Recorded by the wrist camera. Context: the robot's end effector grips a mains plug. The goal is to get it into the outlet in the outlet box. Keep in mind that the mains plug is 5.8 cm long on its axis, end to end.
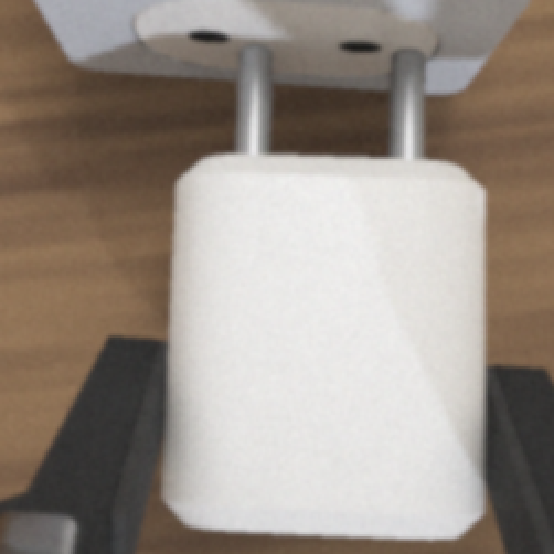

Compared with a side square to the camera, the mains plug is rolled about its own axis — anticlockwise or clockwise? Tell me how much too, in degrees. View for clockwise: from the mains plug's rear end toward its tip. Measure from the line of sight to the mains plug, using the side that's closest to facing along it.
clockwise, 3°
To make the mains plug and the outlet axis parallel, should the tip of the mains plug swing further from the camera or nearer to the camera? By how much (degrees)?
nearer, 1°
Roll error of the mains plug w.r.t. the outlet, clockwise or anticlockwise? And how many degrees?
anticlockwise, 1°
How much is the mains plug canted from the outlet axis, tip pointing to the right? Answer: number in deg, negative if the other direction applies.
-2
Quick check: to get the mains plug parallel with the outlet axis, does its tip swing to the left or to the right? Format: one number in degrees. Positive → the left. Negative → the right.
-2
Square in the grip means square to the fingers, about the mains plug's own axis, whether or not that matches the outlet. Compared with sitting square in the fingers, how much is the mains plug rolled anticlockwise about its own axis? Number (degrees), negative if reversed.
0
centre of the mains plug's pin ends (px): (332, 50)
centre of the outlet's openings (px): (284, 41)
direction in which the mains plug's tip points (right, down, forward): [0.04, -0.99, 0.16]
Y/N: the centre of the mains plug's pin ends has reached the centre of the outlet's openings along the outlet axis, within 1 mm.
yes
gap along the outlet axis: 0.6 mm
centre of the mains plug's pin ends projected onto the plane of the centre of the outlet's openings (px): (332, 46)
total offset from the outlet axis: 6.0 mm
